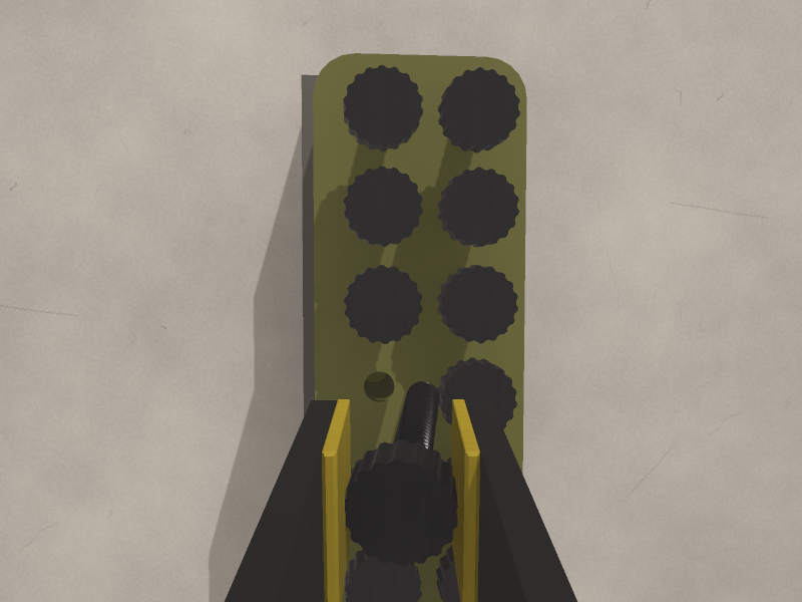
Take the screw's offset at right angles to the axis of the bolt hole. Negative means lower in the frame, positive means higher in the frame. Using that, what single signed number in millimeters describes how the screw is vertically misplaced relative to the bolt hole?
+2 mm
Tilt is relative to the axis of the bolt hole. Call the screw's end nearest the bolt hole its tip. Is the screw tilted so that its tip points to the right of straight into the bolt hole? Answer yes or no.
yes
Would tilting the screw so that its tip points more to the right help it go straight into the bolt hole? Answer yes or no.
no
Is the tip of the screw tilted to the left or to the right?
The tip is tilted to the right.
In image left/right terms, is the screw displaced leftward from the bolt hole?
No
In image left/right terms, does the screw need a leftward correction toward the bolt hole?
Yes
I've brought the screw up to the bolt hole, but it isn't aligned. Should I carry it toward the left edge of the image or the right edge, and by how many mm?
The left edge, 7 mm
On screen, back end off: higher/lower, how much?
Lower, 10.6°
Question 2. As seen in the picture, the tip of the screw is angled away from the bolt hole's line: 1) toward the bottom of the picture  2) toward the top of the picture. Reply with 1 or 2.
2
